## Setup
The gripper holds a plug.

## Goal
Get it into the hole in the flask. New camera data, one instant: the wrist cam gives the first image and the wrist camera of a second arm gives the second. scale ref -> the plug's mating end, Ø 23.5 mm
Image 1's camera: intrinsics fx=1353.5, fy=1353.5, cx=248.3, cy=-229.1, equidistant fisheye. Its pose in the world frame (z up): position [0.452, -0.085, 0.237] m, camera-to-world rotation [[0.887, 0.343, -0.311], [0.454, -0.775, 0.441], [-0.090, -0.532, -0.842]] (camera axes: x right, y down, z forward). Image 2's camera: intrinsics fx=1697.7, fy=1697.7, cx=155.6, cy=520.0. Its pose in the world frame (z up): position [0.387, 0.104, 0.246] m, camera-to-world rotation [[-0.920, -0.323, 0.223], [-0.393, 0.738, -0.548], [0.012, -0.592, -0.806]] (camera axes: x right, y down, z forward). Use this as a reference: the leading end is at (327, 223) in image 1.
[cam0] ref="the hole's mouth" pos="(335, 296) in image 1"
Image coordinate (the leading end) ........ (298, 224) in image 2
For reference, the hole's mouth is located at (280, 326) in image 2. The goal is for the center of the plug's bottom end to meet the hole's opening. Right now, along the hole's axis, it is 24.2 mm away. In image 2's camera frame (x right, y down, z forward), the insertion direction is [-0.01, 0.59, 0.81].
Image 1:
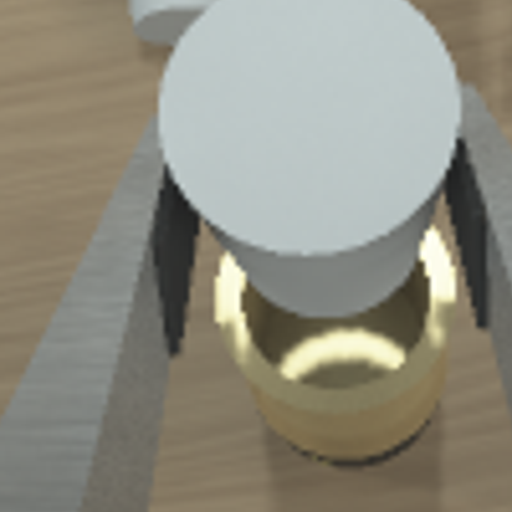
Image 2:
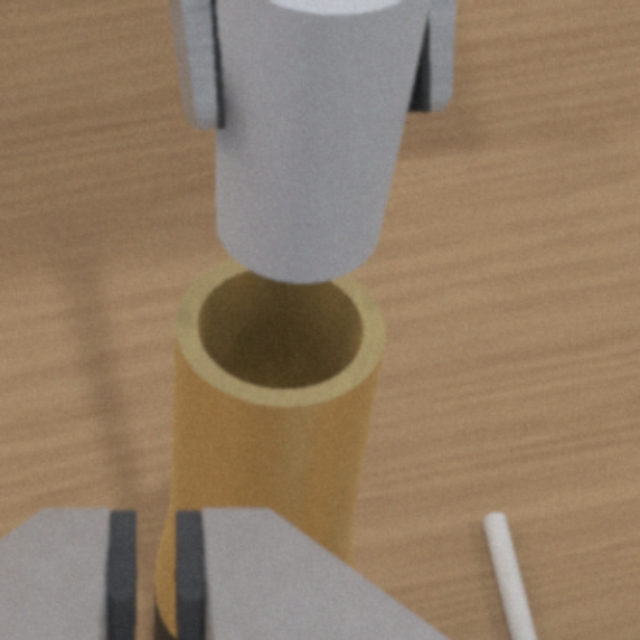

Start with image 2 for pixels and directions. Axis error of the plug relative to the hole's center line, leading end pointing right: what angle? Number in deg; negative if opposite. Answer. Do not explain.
0
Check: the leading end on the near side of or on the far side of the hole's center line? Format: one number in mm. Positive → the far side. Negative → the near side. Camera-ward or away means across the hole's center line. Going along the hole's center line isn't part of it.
-4
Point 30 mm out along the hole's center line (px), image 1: (327, 248)
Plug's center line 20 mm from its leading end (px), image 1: (319, 178)
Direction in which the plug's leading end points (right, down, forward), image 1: [0.09, 0.53, 0.84]
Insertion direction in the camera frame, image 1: [0.09, 0.53, 0.84]
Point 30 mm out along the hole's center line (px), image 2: (296, 169)
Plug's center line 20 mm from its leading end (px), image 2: (311, 104)
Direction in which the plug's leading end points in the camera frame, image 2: [-0.01, 0.59, 0.81]
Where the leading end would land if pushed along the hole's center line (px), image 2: (284, 347)
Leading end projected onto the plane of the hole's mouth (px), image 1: (334, 265)
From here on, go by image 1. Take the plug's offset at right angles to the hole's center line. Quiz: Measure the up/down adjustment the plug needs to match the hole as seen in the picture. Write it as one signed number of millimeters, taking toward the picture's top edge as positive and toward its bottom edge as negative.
-4 mm
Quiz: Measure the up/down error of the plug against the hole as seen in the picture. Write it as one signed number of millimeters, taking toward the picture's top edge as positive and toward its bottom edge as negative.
+4 mm
